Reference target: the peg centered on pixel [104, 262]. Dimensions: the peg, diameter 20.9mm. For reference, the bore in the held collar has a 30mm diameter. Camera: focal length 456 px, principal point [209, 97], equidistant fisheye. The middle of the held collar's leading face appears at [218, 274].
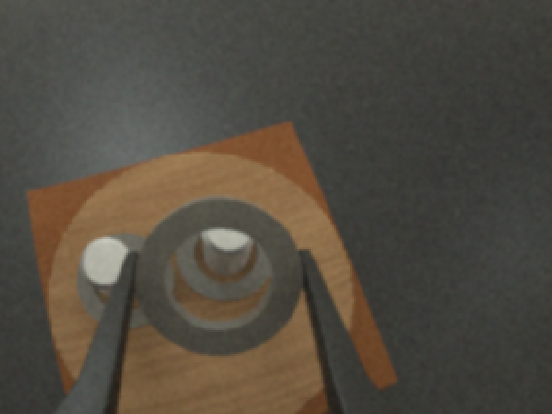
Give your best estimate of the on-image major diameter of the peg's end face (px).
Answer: 43 px
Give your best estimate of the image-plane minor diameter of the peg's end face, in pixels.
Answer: 42 px
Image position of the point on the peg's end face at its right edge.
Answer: [126, 263]
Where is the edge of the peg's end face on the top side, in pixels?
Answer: [106, 241]
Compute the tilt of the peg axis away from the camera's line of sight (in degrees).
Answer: 17 deg
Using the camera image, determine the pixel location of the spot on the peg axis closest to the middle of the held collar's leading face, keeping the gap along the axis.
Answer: [77, 236]
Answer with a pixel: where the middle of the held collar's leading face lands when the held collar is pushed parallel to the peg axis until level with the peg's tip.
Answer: [217, 292]
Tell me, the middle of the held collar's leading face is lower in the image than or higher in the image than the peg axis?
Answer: Lower
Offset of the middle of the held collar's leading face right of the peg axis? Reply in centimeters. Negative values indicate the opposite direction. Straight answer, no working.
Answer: +4.29
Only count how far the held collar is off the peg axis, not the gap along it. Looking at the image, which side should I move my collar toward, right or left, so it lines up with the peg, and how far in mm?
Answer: Left, 42.9 mm
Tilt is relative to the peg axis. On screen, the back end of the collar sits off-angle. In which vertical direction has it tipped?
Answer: Down
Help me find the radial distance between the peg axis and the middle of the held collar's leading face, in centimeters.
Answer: 4.41 cm
